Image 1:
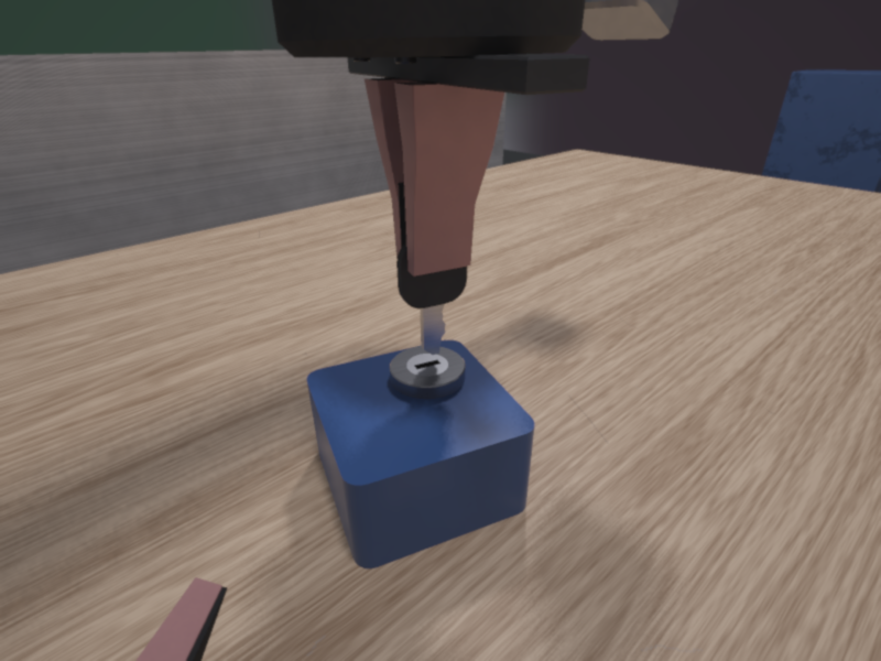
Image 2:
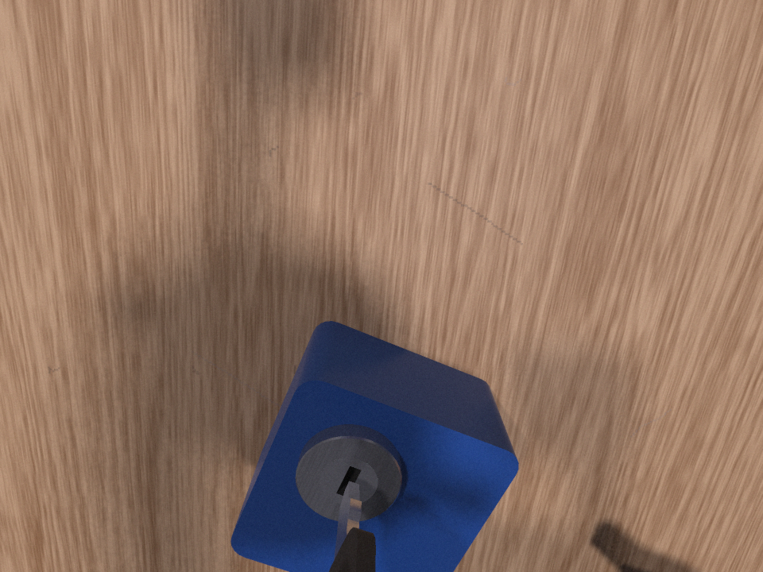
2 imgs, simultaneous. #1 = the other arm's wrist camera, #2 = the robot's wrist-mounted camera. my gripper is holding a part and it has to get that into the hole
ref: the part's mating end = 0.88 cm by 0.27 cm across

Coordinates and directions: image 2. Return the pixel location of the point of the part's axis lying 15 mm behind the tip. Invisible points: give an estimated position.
[348, 537]
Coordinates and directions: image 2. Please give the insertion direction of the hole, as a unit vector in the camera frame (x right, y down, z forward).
[0.00, -0.33, 0.94]
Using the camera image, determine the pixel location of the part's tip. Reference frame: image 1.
[434, 352]
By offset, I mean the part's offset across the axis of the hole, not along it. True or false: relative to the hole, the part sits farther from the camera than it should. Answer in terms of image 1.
True
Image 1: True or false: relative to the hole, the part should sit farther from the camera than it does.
False
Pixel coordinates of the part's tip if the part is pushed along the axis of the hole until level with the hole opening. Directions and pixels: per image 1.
[434, 363]
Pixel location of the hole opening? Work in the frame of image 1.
[427, 364]
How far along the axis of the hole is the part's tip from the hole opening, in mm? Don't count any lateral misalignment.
4.4 mm
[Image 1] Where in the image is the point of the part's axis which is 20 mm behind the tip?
[433, 301]
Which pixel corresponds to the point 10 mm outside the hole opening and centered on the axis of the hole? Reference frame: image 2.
[345, 512]
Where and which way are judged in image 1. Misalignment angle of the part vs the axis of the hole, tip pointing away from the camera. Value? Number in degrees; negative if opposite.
0.0
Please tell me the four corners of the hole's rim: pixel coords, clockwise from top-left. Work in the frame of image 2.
[349, 465], [361, 470], [347, 497], [336, 493]
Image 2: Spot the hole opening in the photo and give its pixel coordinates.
[348, 481]
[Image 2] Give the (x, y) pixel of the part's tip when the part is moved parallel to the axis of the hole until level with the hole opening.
[353, 474]
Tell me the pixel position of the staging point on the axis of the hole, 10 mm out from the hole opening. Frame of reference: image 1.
[426, 340]
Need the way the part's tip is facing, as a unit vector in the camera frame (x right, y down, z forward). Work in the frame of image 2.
[0.00, -0.33, 0.94]
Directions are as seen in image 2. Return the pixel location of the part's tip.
[352, 486]
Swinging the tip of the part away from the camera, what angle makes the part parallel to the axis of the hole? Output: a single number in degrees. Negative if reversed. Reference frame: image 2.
0.0
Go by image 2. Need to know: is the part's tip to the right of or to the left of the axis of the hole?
right
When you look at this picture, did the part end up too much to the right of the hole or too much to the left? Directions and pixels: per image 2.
right
